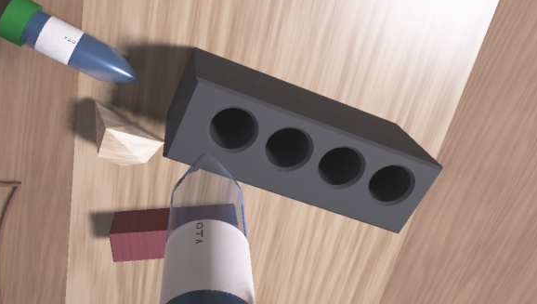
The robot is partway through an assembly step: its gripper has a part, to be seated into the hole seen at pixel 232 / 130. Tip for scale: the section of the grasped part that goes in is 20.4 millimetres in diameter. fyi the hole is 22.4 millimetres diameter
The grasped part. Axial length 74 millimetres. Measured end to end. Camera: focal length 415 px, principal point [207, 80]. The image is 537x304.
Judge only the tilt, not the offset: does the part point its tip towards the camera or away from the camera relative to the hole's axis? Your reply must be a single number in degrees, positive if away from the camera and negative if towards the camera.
-6

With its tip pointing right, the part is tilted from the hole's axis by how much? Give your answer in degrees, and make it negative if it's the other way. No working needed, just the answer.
+4

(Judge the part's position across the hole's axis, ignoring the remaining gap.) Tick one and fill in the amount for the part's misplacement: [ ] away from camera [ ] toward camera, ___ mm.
Toward camera, 24 mm

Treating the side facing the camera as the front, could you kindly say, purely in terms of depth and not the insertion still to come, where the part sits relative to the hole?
In front of it

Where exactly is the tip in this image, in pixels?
[207, 158]

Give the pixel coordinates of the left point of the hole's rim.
[209, 134]

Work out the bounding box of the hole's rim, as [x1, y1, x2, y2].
[209, 109, 255, 150]

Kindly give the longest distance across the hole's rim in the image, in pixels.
46

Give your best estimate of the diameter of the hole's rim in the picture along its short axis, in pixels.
41

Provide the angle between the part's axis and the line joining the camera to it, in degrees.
37

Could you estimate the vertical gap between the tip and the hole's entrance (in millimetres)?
63

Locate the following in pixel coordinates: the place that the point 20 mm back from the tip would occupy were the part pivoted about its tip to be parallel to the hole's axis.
[210, 196]

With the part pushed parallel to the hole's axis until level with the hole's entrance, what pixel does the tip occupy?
[201, 88]

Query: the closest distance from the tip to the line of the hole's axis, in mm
27
